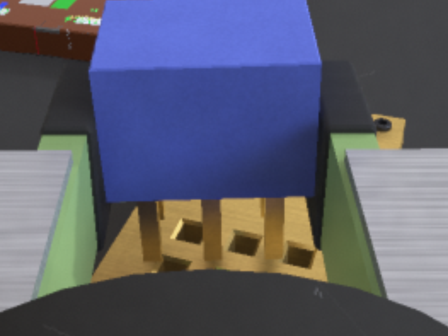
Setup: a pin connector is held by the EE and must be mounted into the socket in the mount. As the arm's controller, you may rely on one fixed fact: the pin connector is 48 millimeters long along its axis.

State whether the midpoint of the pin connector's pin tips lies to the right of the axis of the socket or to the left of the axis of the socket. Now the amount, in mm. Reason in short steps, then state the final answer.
Leading end at (212, 232), socket at (235, 261)
Gap along the axis ≈ 6.1 mm
Pushed straight in, it lands at (213, 254)
Its miss has a component of 21.6 px to the left
Scale that way ≈ 4.78 px/mm
Offset = 21.6 / 4.78 = 4.5 mm
Answer: 4.5 mm left
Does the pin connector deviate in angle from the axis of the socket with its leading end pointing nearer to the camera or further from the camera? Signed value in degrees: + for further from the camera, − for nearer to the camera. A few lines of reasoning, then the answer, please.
If it were straight, the pin connector would be seen about 48° from end-on
It's seen about 46° from end-on
Its top leans 48 - 46 = 2° nearer to the camera, so its leading end points further from the camera
Answer: 2
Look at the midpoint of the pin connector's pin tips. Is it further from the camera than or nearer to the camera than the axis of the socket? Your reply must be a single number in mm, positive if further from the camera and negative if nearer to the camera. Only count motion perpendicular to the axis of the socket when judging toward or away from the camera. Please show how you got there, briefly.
Leading end at (212, 232), socket at (235, 261)
Gap along the axis ≈ 6.1 mm
Pushed straight in, it lands at (213, 254)
Its miss has a component of 7.5 px further from the camera
Scale that way ≈ 3.4 px/mm
Offset = 7.5 / 3.4 = 2.2 mm
Answer: 2.2
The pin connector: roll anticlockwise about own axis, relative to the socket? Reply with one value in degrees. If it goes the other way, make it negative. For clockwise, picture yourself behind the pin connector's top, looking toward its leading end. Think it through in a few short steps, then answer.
Across its leading end, its midline runs from (146, 234) to (279, 231)
Matched to the socket, that would run from (150, 219) to (277, 246)
So it's rolled about 19° anticlockwise
Answer: 19
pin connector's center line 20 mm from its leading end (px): (209, 156)
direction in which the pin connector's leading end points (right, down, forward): [0.03, 0.83, 0.55]
